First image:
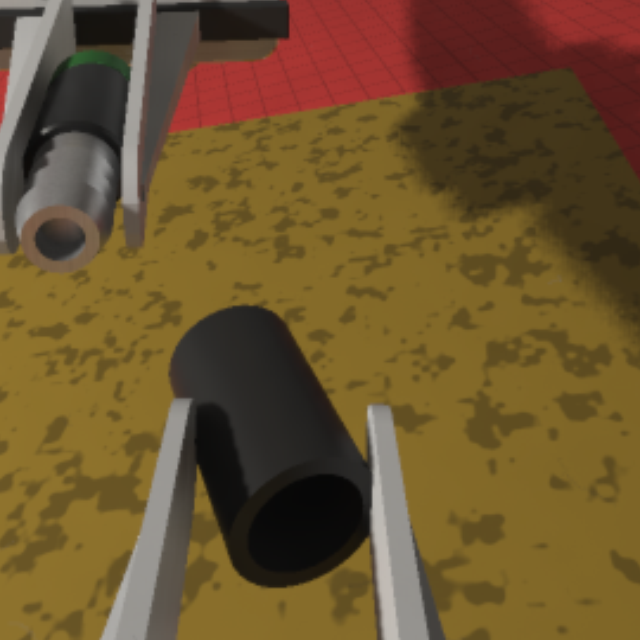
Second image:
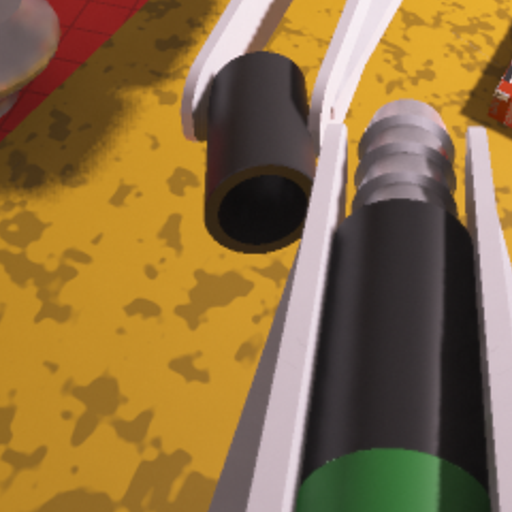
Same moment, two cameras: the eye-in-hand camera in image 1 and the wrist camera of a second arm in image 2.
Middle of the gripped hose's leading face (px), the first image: (231, 359)
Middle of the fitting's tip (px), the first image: (60, 239)
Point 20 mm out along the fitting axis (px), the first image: (40, 324)
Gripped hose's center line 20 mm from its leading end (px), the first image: (274, 454)
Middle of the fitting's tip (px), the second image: (407, 129)
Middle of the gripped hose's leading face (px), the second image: (263, 210)
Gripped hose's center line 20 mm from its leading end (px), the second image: (259, 130)
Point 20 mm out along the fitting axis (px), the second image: (409, 50)
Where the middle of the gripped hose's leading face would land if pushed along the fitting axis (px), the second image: (259, 225)
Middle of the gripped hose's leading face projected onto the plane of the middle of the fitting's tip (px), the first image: (230, 345)
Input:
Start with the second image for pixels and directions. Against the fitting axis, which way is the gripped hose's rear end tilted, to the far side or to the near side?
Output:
Far side
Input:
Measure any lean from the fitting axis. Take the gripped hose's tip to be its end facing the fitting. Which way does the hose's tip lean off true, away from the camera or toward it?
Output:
Toward
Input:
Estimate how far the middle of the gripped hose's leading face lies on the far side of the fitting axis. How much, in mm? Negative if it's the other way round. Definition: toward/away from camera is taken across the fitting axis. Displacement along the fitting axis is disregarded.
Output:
24.7
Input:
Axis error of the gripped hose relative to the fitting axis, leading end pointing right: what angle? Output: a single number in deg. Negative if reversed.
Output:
13.2
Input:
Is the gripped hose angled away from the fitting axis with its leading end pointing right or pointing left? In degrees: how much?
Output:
13.2° right
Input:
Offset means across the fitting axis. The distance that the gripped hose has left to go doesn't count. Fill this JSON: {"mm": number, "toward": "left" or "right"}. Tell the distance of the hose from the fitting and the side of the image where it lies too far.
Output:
{"mm": 21.7, "toward": "left"}
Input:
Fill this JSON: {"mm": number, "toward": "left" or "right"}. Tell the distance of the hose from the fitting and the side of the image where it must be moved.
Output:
{"mm": 21.7, "toward": "right"}
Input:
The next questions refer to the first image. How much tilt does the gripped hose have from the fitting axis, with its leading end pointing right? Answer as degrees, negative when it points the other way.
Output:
-13.5
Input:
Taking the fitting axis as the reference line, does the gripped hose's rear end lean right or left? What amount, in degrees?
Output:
13.5° right
